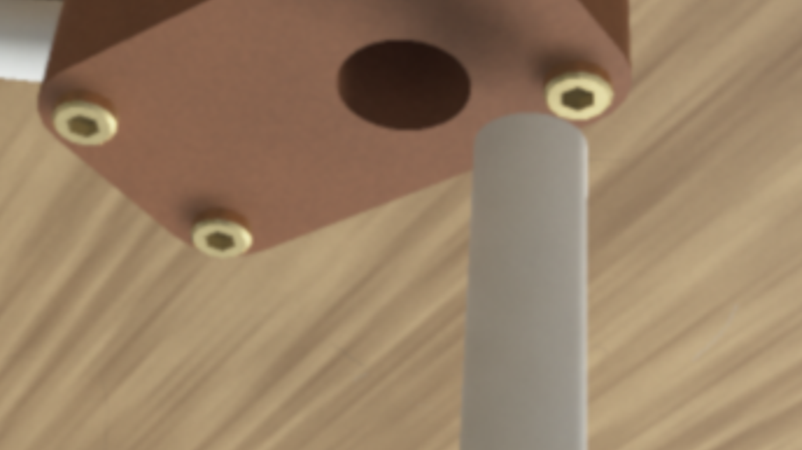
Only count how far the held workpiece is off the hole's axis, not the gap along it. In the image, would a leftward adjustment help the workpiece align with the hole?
Yes
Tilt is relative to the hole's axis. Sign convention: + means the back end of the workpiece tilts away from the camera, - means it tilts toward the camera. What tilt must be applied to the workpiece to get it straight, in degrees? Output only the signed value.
-5
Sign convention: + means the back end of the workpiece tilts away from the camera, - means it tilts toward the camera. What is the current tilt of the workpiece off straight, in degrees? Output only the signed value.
+5
